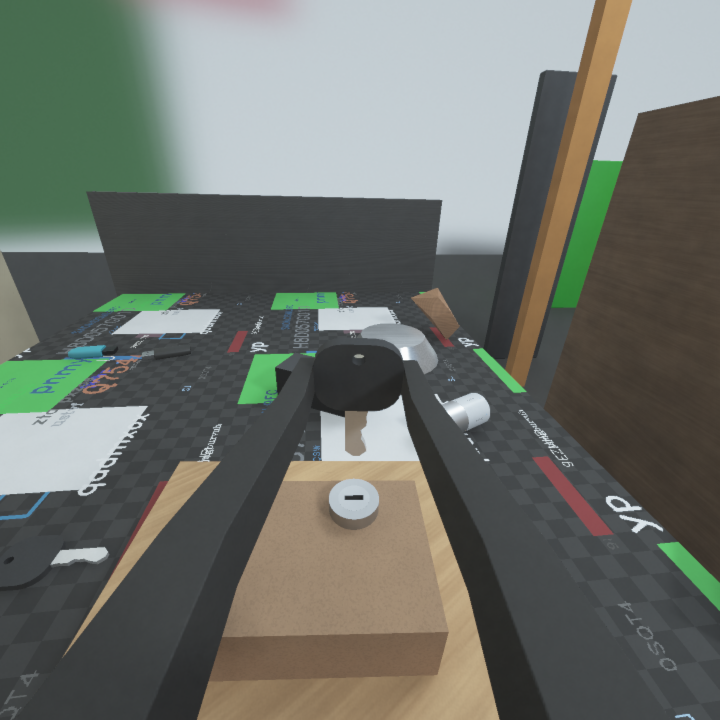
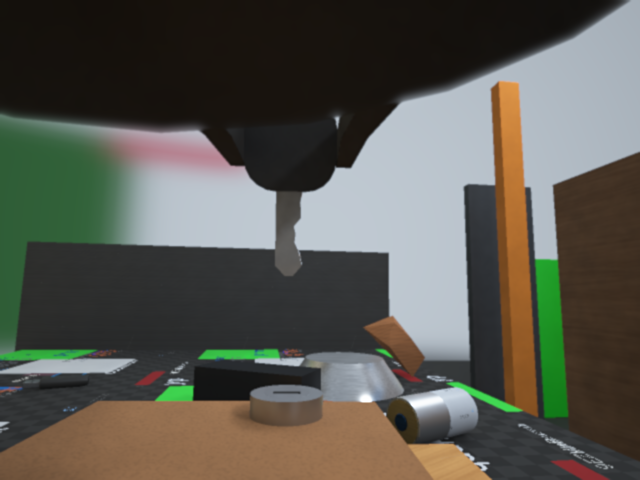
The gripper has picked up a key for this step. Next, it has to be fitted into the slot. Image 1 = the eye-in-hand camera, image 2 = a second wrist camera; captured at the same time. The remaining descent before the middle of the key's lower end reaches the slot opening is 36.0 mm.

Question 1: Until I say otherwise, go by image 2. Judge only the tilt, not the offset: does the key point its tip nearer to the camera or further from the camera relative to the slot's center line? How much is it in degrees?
Further, 12°
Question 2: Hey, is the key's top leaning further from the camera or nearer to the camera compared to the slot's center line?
Nearer
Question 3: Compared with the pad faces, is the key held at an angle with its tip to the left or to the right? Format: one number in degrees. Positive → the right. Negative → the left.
0
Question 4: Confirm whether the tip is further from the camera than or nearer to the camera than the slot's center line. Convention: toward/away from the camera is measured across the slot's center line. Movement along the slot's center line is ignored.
Nearer
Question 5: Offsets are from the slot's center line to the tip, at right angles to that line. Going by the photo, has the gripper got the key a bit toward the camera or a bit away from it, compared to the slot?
A bit toward the camera, 11.3 mm.
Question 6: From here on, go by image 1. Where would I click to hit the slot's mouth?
(354, 497)
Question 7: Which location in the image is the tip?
(356, 453)
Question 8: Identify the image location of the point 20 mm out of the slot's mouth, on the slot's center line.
(354, 464)
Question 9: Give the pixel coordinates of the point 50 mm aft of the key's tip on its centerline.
(359, 344)
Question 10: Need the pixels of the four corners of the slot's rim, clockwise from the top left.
(344, 495), (363, 495), (363, 500), (344, 500)
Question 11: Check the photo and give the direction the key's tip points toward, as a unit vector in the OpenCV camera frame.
[-0.03, 0.78, 0.62]
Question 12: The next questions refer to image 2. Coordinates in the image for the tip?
(288, 275)
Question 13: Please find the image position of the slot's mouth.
(286, 392)
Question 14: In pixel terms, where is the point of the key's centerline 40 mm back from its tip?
(290, 138)
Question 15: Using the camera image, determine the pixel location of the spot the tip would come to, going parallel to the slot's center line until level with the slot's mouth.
(285, 402)
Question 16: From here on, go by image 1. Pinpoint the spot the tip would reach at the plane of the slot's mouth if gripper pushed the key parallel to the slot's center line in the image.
(354, 519)
